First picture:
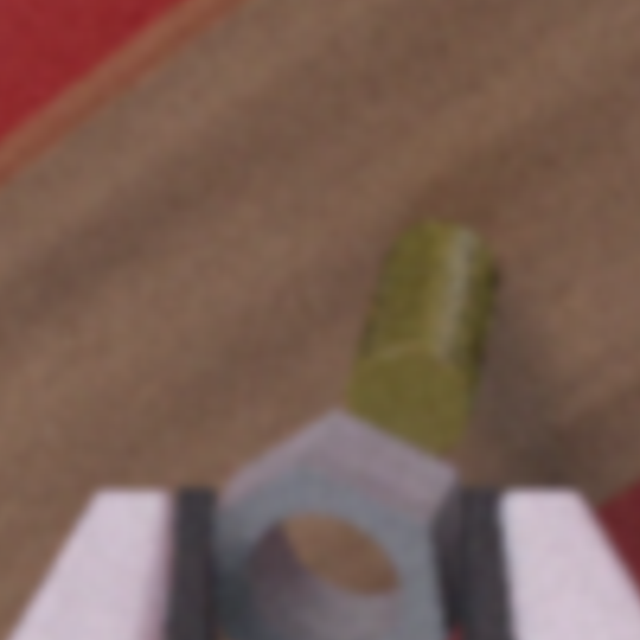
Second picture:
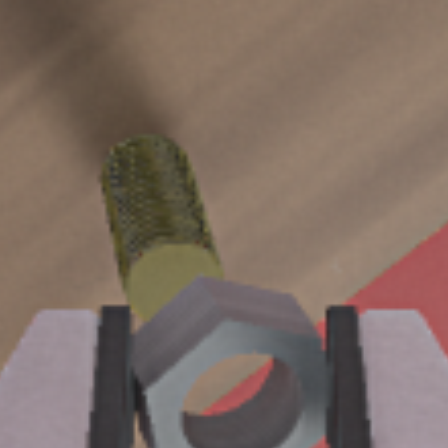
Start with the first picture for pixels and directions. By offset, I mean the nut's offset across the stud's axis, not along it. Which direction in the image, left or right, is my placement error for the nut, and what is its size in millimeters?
Left, 1 mm
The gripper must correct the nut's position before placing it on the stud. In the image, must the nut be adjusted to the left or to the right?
To the right
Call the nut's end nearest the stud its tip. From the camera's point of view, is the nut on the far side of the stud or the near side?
The far side
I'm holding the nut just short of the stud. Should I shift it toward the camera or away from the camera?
I should shift it toward the camera.
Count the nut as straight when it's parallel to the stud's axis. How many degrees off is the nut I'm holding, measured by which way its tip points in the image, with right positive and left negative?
9°
